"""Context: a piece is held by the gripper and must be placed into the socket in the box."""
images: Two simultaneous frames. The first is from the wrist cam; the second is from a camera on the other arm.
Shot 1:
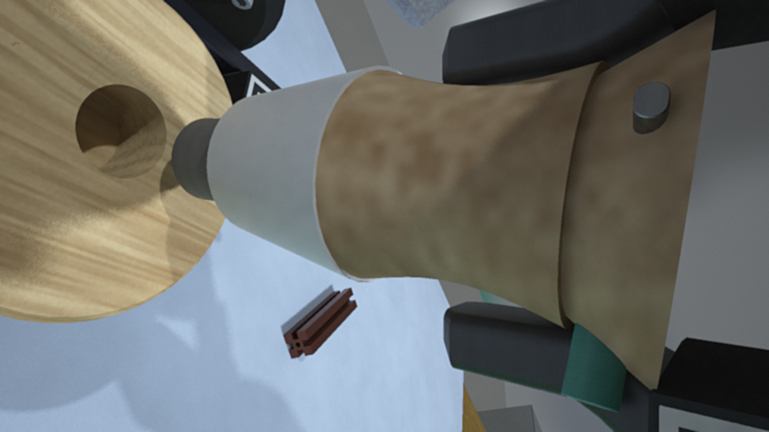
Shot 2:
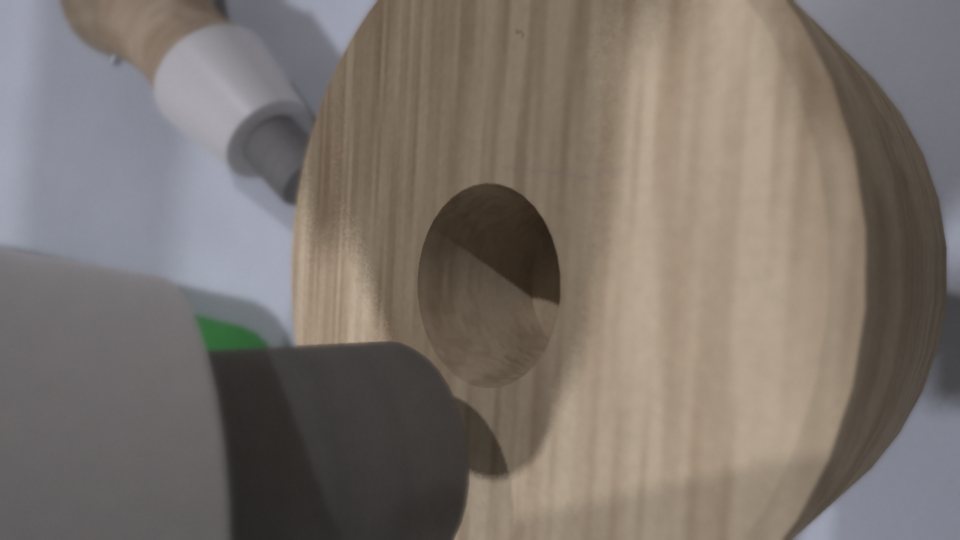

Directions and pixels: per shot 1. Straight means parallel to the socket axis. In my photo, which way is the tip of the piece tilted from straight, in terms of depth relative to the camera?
Away from the camera

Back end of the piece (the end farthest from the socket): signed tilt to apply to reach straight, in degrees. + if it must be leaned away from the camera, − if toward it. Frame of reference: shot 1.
2°

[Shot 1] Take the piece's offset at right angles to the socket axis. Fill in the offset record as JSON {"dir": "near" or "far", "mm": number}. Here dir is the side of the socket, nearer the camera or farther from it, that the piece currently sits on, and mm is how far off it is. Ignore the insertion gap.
{"dir": "far", "mm": 11.3}

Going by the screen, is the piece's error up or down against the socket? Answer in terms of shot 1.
The error is down on the screen.
